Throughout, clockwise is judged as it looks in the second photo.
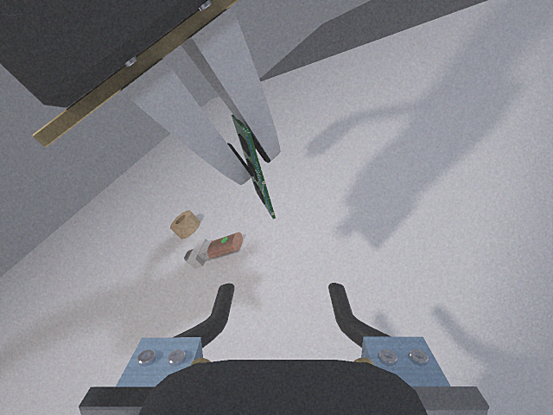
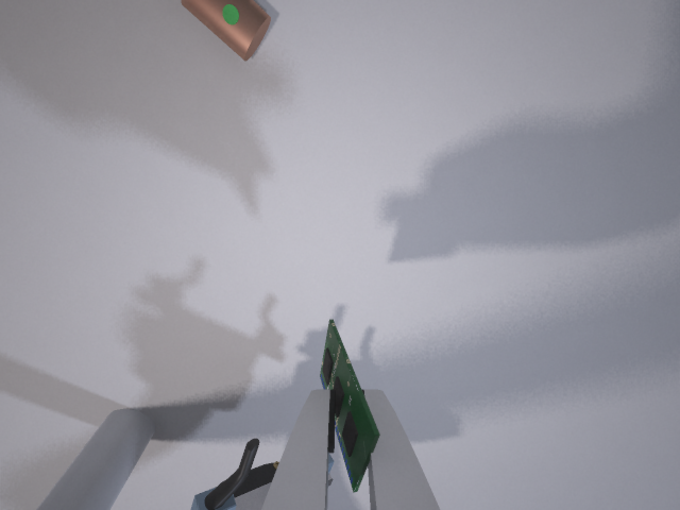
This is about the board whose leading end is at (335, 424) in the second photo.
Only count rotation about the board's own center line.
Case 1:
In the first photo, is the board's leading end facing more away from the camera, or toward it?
Toward
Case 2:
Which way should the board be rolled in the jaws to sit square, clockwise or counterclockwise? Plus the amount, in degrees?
18° clockwise
